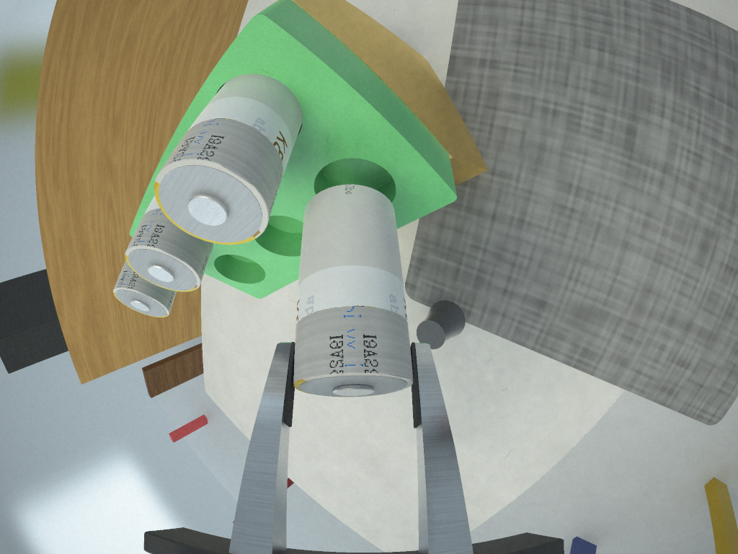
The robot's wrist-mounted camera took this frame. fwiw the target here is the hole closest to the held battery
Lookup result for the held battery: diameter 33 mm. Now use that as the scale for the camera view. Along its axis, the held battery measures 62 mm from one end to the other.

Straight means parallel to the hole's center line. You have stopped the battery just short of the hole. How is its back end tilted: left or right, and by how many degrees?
Right, 6°

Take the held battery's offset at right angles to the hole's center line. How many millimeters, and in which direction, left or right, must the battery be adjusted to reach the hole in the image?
0.8 mm, right

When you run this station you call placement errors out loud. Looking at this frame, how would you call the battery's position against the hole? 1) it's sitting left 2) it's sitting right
1

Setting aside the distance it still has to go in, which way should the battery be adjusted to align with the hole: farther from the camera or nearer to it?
Farther
